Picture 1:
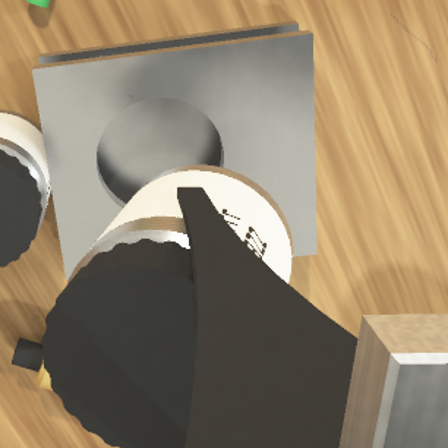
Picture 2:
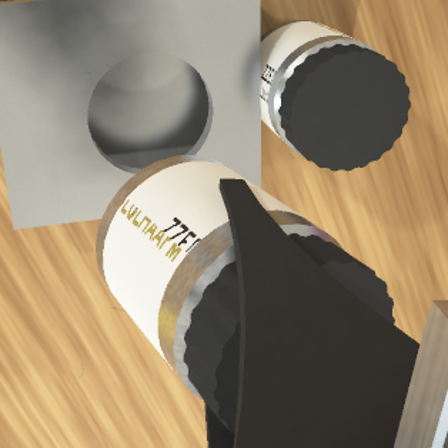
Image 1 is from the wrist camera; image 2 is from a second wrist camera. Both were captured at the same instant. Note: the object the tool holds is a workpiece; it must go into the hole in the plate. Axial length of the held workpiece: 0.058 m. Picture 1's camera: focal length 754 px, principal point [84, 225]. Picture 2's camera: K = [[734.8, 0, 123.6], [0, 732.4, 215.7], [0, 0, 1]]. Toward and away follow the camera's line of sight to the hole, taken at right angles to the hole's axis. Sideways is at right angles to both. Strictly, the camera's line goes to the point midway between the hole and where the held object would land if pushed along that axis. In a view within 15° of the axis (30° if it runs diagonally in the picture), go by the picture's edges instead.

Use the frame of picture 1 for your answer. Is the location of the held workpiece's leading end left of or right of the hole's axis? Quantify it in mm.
right, 8.2 mm
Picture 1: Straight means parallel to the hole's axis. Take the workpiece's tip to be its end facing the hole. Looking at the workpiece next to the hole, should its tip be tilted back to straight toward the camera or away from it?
Its tip should be tilted back toward the camera.
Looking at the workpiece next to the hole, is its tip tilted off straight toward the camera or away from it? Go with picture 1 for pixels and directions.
Its tip is tilted off away from the camera.
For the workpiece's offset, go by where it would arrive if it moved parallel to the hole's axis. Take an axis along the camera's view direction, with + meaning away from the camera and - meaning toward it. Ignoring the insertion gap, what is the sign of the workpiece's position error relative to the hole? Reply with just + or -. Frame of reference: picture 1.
-
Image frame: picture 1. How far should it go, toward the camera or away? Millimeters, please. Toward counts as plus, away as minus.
-4.6 mm
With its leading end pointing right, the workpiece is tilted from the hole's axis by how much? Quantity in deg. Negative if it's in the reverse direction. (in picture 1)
16
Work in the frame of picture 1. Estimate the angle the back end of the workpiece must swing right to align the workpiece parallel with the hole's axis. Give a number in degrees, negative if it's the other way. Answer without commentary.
16
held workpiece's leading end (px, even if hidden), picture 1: [205, 244]
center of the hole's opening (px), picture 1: [159, 160]
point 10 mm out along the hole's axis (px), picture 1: [161, 169]
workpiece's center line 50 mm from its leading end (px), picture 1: [155, 345]
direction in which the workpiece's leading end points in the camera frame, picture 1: [0.33, -0.36, 0.87]
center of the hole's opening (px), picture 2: [150, 116]
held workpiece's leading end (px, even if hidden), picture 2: [171, 232]
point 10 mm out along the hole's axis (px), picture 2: [155, 124]
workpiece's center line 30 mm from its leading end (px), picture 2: [232, 287]
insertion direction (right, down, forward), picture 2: [-0.11, -0.40, 0.91]
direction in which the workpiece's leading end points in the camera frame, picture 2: [-0.39, -0.39, 0.83]
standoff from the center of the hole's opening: 85.9 mm
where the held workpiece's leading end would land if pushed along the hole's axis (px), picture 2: [130, 132]
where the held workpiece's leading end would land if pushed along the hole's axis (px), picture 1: [180, 143]
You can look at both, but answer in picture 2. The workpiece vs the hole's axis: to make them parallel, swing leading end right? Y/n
yes
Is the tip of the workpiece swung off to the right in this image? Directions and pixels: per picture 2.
No.
